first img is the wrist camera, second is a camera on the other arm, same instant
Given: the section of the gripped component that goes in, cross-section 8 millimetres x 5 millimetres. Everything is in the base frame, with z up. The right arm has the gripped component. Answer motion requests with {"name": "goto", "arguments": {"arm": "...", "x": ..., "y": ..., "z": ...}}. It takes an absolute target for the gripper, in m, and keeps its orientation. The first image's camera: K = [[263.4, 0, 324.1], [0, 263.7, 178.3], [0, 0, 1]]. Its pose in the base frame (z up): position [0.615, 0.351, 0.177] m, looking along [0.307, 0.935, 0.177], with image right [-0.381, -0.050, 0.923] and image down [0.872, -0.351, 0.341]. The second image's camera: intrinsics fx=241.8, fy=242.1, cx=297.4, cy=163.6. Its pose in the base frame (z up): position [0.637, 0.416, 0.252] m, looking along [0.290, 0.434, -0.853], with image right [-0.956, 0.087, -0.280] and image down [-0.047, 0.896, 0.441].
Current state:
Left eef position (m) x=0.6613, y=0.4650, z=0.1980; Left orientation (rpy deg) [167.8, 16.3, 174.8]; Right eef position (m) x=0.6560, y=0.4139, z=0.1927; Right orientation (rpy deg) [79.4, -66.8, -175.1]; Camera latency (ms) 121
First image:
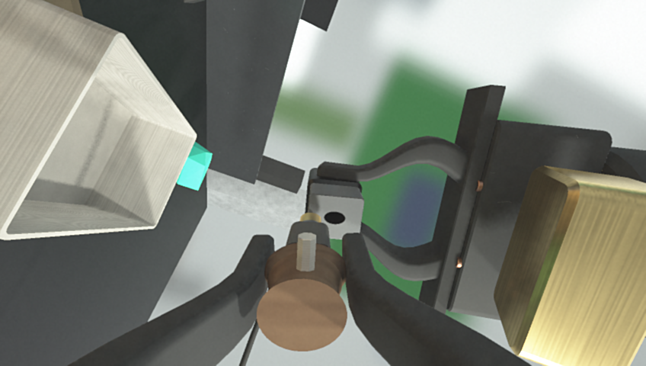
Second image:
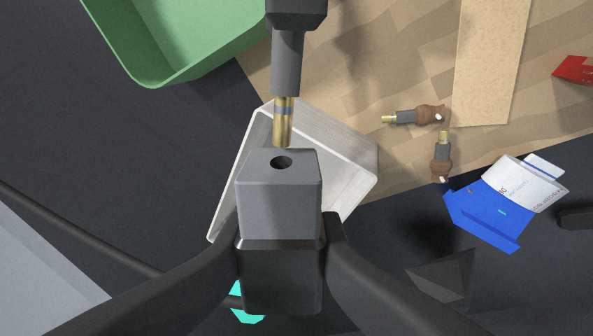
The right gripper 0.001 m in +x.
{"name": "goto", "arguments": {"arm": "right", "x": 0.6570, "y": 0.4139, "z": 0.1927}}

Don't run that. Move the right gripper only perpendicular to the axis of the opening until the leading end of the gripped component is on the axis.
{"name": "goto", "arguments": {"arm": "right", "x": 0.6530, "y": 0.4135, "z": 0.2013}}
